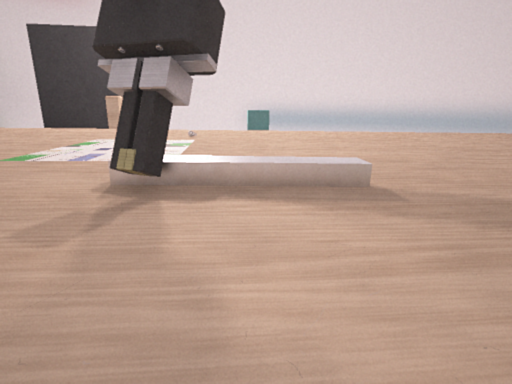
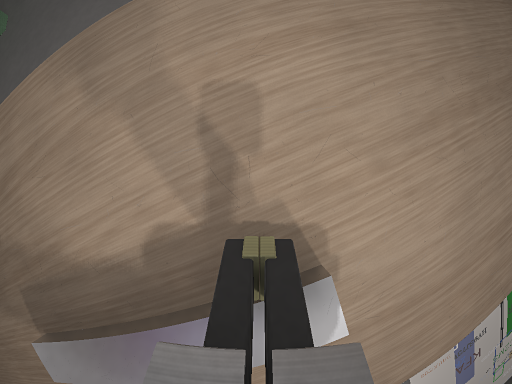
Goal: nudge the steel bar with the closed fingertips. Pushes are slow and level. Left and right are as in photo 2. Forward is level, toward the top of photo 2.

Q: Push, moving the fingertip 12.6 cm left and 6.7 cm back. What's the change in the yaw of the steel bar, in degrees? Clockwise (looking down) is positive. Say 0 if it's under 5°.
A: 0

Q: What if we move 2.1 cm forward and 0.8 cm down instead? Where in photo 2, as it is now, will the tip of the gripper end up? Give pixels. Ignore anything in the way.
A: [259, 213]

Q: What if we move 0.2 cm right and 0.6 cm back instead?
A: [262, 271]

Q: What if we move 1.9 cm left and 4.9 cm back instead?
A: [224, 344]
